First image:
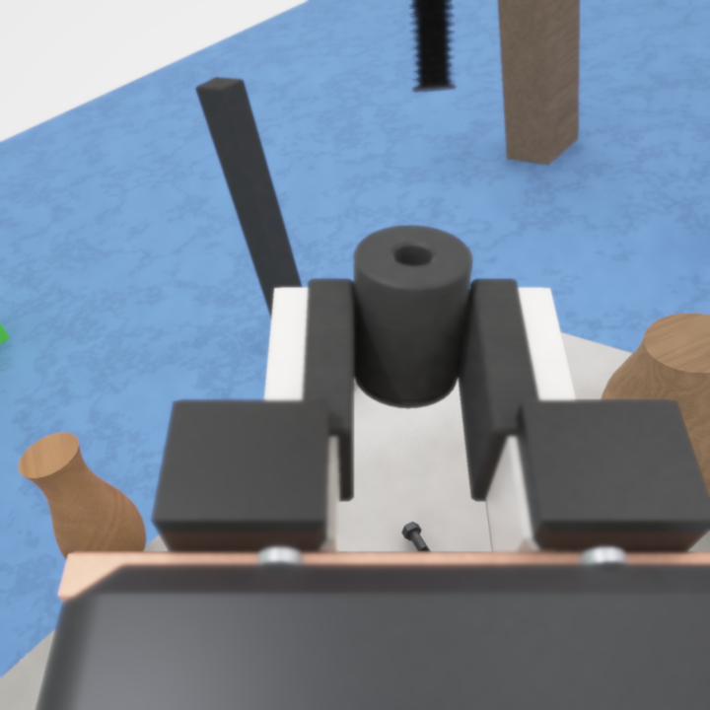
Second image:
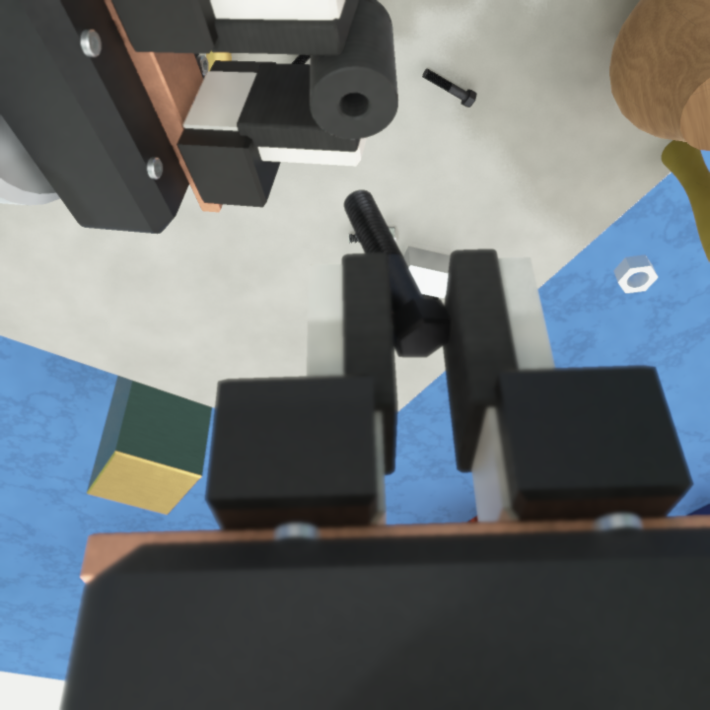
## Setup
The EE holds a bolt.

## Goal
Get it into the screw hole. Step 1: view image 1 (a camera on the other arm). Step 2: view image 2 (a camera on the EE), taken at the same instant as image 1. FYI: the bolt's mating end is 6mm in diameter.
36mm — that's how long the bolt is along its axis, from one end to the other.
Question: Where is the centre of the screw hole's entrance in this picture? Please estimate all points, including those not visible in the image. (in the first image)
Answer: (413, 253)
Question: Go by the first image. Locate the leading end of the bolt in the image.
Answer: (434, 90)
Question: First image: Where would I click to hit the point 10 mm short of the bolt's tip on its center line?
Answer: (431, 5)
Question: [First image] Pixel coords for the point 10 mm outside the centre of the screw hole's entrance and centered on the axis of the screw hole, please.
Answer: (417, 194)
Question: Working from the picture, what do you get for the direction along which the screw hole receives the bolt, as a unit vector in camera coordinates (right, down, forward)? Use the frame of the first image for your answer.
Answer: [0.00, 0.77, 0.64]
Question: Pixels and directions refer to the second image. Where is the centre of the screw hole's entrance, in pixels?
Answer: (354, 106)
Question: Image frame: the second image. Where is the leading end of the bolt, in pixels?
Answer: (357, 201)
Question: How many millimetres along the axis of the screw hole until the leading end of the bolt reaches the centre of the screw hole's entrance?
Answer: 25.0 mm
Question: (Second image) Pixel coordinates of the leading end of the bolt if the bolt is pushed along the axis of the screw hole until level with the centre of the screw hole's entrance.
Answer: (354, 111)
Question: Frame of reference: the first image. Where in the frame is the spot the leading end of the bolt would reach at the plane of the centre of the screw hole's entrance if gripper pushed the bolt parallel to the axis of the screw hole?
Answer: (421, 253)
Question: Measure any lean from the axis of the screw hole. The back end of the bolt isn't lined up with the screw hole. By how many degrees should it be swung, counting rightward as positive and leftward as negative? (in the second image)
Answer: -17°
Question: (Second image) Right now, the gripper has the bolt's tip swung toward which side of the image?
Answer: Left
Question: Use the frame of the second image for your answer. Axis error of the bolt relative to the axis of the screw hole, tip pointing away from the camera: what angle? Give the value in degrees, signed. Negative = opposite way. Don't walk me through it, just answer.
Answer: 6
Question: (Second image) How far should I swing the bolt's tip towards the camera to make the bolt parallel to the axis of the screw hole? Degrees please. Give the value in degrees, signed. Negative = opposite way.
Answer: 6
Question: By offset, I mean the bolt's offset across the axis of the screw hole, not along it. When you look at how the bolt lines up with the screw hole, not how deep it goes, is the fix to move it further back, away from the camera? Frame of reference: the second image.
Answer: No
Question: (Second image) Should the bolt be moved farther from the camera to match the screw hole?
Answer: No
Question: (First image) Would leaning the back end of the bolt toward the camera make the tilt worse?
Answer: No
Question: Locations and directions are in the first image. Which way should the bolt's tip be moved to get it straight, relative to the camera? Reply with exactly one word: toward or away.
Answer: away
